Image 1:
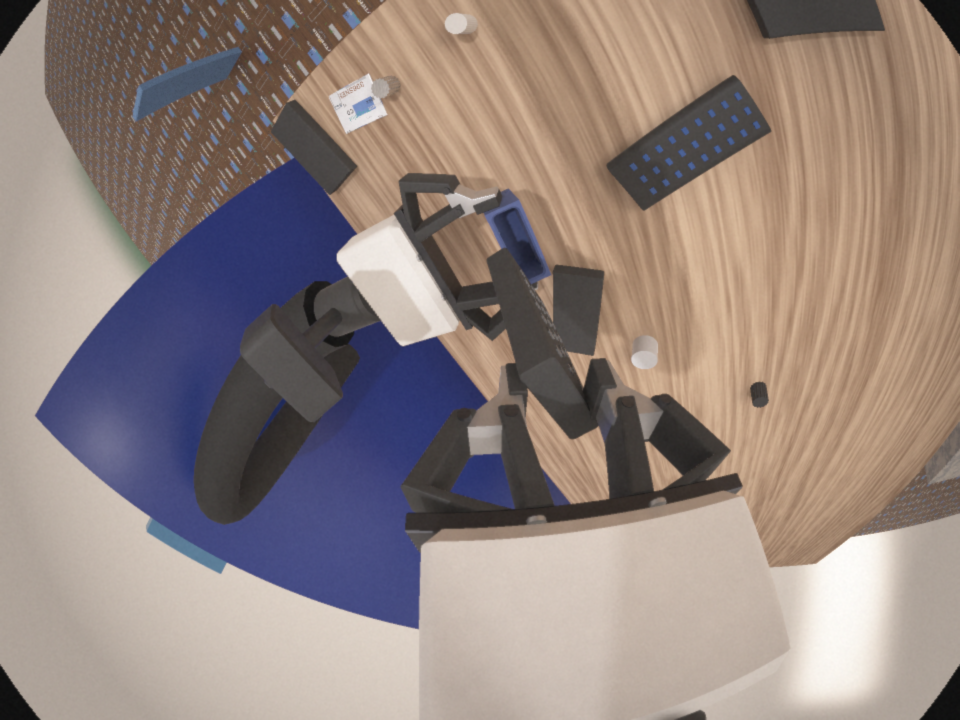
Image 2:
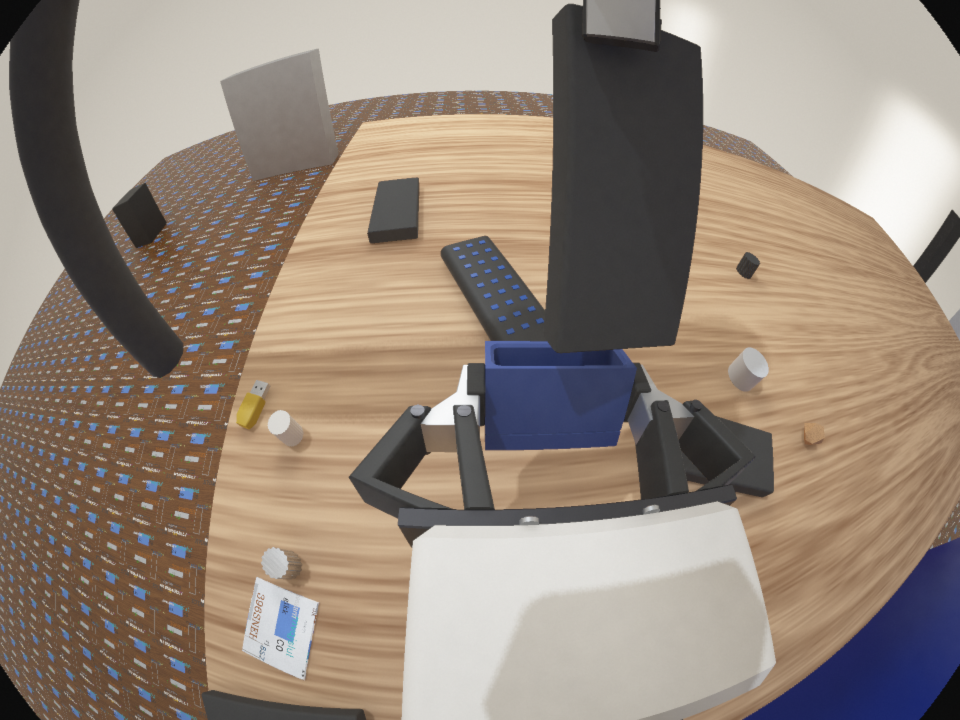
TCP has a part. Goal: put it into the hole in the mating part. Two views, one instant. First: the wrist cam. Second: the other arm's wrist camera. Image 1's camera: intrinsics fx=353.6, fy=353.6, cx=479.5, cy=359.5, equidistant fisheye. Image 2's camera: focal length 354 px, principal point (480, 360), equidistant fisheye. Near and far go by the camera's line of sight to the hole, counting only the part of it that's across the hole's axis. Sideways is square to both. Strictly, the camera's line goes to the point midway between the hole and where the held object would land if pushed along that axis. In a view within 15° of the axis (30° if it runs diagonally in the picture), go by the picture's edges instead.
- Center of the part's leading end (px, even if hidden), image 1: (515, 281)
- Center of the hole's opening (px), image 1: (520, 246)
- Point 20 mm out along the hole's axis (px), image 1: (526, 258)
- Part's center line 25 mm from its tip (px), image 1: (524, 301)
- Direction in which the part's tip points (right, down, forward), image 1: [-0.09, -0.62, 0.78]
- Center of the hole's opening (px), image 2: (558, 353)
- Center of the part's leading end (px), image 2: (612, 340)
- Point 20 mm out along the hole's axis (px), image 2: (564, 303)
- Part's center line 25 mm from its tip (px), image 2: (622, 268)
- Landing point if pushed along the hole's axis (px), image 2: (607, 369)
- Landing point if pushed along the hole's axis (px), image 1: (512, 274)

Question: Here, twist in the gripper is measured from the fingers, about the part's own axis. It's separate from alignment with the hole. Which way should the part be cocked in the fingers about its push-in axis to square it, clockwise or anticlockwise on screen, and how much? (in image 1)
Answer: clockwise, 32°

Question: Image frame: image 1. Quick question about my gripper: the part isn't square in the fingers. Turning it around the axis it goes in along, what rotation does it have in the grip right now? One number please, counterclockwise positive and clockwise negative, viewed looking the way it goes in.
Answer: 32°

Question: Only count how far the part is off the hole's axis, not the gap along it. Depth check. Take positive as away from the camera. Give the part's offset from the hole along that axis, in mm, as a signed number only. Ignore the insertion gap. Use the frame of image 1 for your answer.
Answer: +15.3

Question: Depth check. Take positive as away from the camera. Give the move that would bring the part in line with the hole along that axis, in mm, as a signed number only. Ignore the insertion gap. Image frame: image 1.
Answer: -15.3

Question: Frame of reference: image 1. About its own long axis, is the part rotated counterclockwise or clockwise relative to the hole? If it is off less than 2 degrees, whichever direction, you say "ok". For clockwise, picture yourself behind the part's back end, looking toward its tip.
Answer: Counterclockwise

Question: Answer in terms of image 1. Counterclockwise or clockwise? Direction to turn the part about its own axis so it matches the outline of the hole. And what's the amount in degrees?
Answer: 8 degrees clockwise

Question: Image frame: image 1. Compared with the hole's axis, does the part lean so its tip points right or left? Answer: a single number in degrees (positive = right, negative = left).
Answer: 0

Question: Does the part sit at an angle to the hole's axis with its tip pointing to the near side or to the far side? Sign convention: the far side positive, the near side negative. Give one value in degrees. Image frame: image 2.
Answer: 0
